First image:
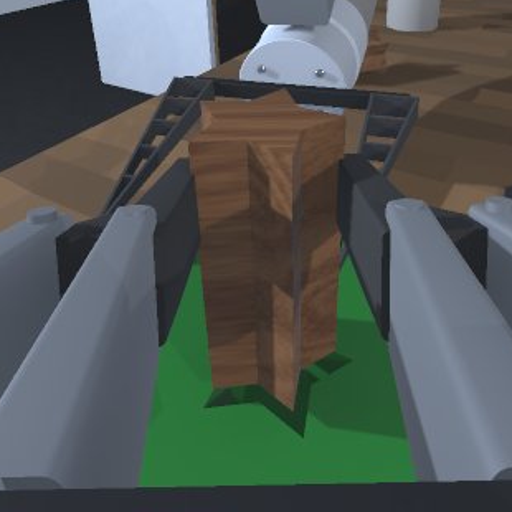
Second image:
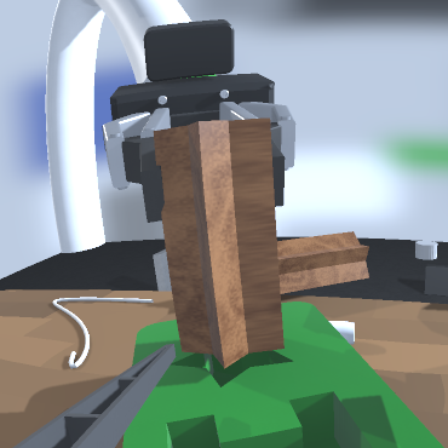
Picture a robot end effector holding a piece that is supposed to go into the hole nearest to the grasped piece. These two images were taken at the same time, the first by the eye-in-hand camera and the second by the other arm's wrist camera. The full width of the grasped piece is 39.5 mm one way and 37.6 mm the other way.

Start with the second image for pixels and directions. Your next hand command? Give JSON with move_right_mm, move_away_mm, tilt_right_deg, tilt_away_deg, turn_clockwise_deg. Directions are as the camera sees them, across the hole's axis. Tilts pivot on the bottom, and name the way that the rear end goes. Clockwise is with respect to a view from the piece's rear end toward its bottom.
{"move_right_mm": -1.1, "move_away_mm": 0.0, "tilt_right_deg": 0, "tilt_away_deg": 0, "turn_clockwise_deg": 0}
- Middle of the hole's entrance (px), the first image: [273, 362]
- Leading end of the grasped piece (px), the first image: [269, 352]
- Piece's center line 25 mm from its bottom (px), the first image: [267, 291]
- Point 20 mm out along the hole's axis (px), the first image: [272, 315]
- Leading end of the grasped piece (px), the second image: [234, 343]
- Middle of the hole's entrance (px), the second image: [233, 353]
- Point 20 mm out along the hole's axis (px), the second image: [227, 305]
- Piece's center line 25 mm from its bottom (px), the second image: [227, 281]
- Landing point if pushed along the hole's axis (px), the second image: [236, 353]
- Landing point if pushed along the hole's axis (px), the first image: [269, 361]
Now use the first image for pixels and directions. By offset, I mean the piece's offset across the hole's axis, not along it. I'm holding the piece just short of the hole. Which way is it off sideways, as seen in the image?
Left.
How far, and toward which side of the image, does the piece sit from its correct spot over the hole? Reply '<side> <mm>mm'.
left 1.1mm
